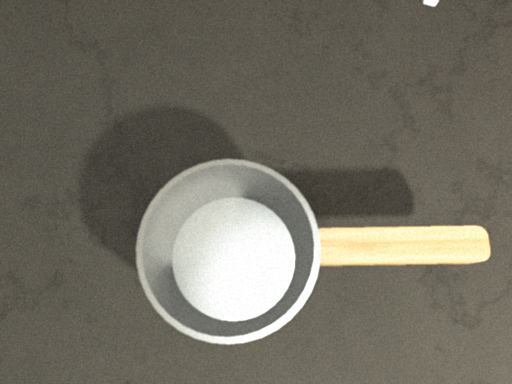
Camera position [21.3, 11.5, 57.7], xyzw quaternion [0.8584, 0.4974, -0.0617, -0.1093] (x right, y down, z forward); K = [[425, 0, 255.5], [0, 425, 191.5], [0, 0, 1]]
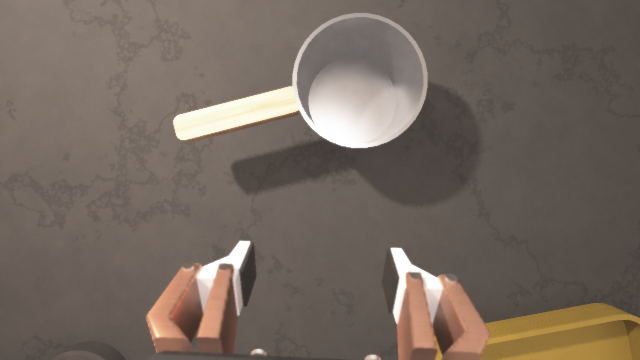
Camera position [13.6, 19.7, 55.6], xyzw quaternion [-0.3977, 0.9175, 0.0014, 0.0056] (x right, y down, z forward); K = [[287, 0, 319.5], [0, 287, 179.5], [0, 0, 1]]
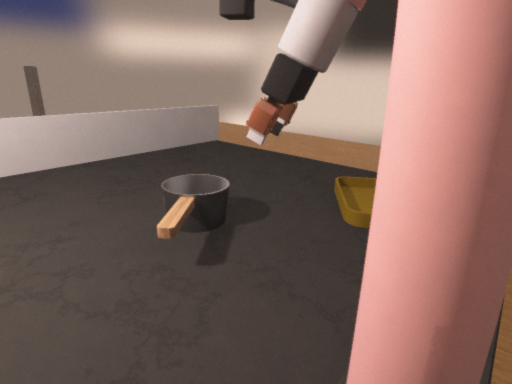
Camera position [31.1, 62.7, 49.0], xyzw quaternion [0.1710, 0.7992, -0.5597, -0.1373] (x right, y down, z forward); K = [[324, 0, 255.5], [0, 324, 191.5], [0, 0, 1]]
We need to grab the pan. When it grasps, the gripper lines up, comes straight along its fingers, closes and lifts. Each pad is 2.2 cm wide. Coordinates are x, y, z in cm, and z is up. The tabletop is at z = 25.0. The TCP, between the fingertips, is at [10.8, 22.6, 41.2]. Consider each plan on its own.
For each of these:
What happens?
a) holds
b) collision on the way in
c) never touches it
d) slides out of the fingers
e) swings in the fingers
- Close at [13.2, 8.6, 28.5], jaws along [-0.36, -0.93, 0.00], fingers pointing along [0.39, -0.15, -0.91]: b
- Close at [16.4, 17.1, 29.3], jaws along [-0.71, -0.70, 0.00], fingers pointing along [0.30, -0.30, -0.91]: b
